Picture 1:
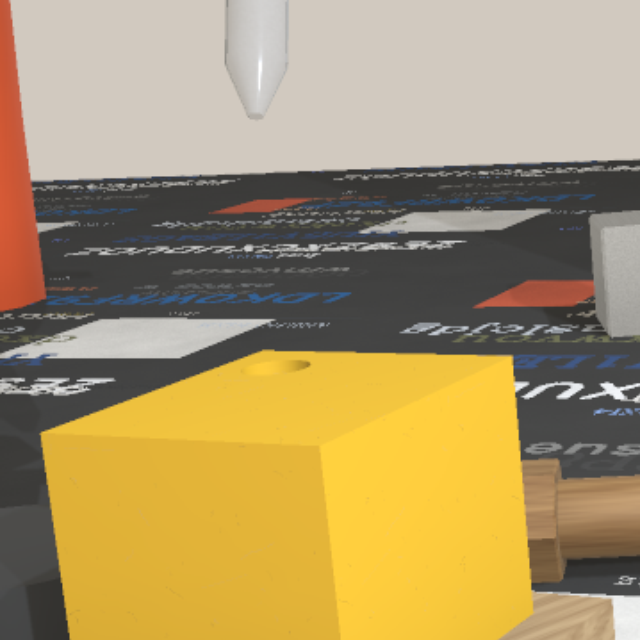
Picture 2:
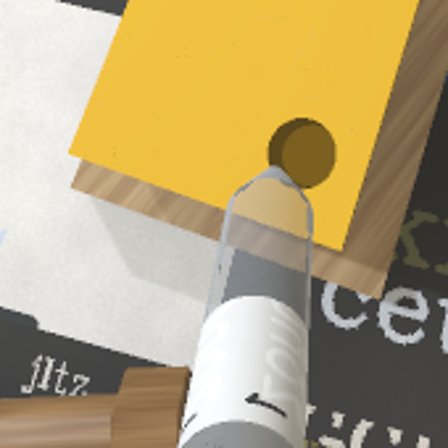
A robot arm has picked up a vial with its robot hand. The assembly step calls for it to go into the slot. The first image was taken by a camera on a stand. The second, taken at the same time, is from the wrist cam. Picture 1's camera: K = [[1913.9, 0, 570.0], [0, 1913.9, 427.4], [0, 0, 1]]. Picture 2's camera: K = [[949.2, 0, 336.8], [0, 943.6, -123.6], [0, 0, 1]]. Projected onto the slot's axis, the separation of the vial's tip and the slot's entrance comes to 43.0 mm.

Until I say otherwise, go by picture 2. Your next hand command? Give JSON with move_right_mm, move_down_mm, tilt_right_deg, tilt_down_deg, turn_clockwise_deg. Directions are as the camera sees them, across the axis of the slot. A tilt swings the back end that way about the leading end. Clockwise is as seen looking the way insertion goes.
{"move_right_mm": 0.5, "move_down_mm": -3.5, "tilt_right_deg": -2, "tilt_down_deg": -30, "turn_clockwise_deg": 0}
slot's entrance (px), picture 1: (275,367)
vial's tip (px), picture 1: (255,116)
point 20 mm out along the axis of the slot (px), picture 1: (262,253)
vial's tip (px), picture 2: (274,175)
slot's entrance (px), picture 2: (301,153)
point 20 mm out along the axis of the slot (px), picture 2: (292,151)
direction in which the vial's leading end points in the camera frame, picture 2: [0.00, -0.23, 0.97]
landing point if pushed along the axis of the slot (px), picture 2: (299,173)
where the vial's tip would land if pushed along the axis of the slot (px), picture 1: (283,363)
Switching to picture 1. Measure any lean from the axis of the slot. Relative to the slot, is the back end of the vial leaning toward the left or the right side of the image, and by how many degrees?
Toward the right side, 7 degrees
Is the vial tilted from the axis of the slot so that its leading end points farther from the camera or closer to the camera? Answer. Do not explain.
closer
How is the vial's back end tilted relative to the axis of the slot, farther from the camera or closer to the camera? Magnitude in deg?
farther, 30°
